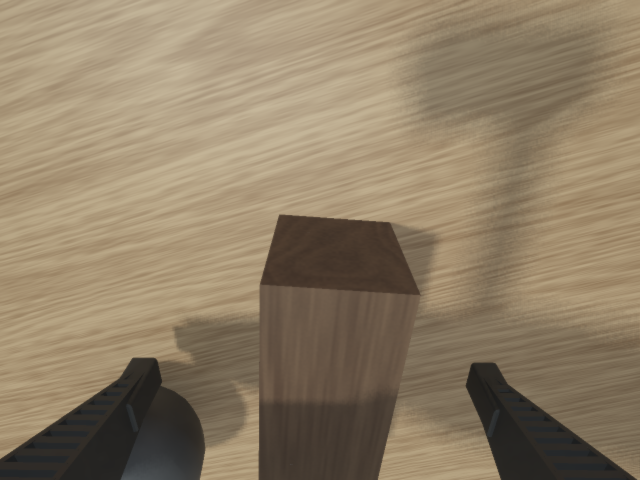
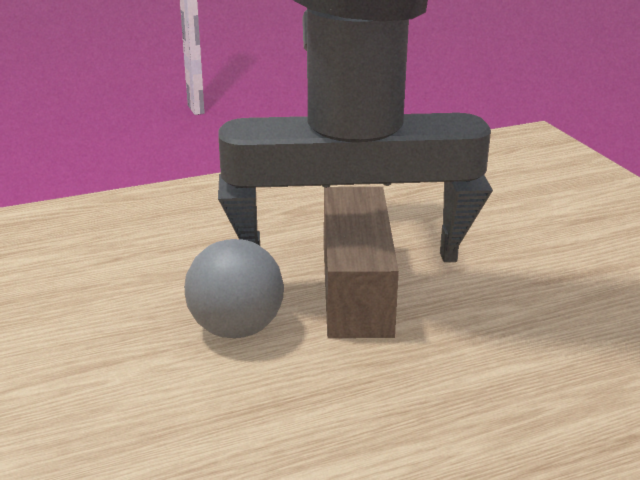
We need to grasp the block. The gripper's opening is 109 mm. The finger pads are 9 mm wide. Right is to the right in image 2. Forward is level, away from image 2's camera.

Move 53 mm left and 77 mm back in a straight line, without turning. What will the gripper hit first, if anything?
The ball
